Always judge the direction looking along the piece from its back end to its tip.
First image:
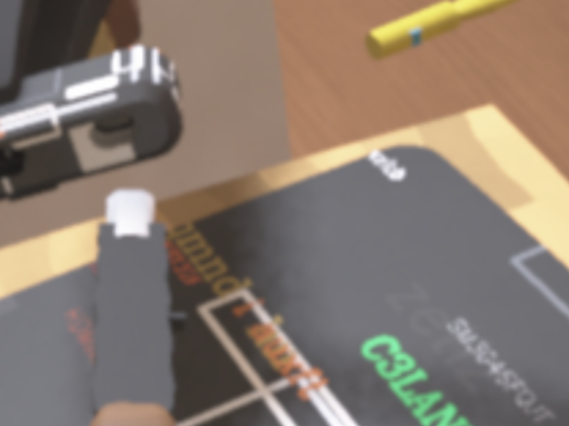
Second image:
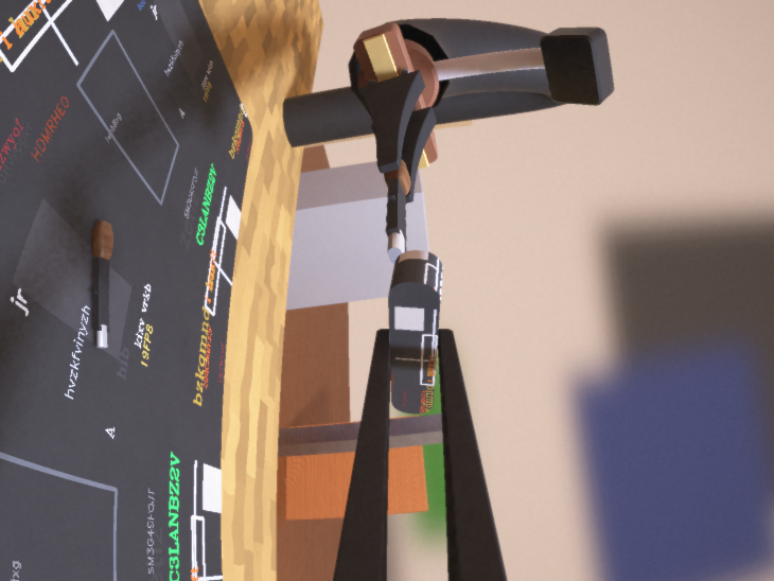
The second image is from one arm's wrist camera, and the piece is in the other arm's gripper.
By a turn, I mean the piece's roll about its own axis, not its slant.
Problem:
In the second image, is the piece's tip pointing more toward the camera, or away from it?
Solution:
toward
